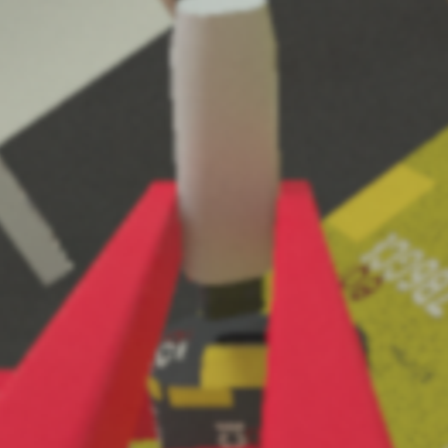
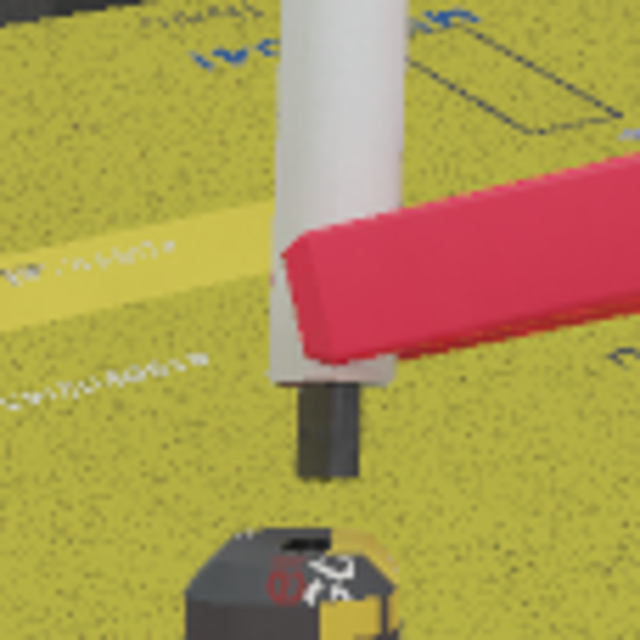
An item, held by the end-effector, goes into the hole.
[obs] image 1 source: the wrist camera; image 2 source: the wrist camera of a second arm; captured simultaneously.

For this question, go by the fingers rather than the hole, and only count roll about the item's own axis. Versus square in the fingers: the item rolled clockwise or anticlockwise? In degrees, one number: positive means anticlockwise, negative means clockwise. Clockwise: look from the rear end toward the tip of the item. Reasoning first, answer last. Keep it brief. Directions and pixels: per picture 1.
Across its tip, its midline runs from (201, 319) to (265, 306)
Square in the fingers, that would run from (200, 313) to (266, 312)
So it's rolled about 17° anticlockwise
=> 17
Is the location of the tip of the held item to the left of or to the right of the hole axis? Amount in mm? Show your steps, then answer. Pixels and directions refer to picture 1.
Tip at (233, 313), hole at (248, 338)
Gap along the axis ≈ 4.8 mm
Pushed straight in, it lands at (238, 346)
Its miss has a component of 11.1 px to the left
Scale that way ≈ 7.98 px/mm
Offset = 11.1 / 7.98 = 1.4 mm
=> 1.4 mm left
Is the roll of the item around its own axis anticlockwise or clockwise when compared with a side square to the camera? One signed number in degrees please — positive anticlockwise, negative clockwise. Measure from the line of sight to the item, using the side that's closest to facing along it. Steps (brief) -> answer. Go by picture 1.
Across its tip, its midline runs from (201, 319) to (265, 306)
Square to the camera, that would run from (200, 314) to (266, 311)
So it's rolled about 14° anticlockwise
=> 14
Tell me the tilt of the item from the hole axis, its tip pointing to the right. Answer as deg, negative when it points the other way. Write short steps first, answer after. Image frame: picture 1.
Tip at (233, 313)
30 mm back along its center line: (225, 95)
If it were straight, that would be at (200, 90)
The difference has a component of 23.7 px to the right
At about 8.63 px/mm, that's 23.7 / 8.63 = 2.7 mm
Its rear end leans asin(2.7 / 30) = 5° that way, so its tip points to the left
=> -5
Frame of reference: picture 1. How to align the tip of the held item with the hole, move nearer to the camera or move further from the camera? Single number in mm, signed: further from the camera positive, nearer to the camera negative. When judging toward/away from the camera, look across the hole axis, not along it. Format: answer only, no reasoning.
1.4
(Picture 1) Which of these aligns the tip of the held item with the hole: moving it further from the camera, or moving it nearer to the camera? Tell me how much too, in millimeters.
1.4 mm further
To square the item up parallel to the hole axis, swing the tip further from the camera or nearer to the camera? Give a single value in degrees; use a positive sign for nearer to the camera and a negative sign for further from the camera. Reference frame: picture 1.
4
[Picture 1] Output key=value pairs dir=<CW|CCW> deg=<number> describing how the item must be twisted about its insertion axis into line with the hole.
dir=CW deg=25
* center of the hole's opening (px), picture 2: (305, 545)
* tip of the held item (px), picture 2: (326, 480)
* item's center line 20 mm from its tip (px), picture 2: (336, 206)
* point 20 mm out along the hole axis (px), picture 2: (301, 272)
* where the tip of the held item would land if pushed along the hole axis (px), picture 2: (327, 546)
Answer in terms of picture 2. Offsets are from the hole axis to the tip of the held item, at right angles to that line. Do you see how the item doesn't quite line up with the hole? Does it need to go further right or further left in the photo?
It needs to go further left.
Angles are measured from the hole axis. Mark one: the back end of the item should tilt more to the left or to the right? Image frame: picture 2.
left
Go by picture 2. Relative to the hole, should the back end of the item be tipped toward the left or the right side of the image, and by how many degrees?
Toward the left side, 3 degrees
